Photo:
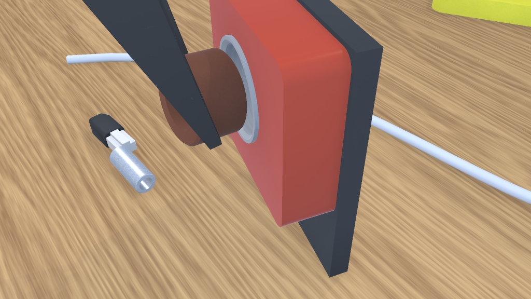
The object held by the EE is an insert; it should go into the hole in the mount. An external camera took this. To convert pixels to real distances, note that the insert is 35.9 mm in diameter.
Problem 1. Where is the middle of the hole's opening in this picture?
[235, 90]

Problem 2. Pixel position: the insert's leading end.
[222, 90]

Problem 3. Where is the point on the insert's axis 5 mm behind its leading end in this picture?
[212, 93]

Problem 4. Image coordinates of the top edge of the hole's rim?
[225, 44]

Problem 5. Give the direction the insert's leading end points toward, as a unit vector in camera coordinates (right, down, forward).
[0.81, -0.30, 0.51]

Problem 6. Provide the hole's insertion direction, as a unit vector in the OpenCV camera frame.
[0.93, -0.25, 0.26]

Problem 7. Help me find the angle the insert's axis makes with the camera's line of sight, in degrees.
62°

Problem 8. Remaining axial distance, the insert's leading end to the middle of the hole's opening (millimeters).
5.1 mm

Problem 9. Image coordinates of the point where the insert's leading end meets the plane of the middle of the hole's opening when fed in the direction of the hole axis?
[234, 88]

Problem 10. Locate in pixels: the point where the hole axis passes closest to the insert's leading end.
[224, 93]

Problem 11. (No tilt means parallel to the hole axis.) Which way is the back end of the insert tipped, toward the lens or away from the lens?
Toward the lens

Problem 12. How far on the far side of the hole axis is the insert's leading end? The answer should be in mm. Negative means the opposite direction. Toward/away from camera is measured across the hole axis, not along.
1.4

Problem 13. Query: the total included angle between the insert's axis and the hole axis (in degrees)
16°
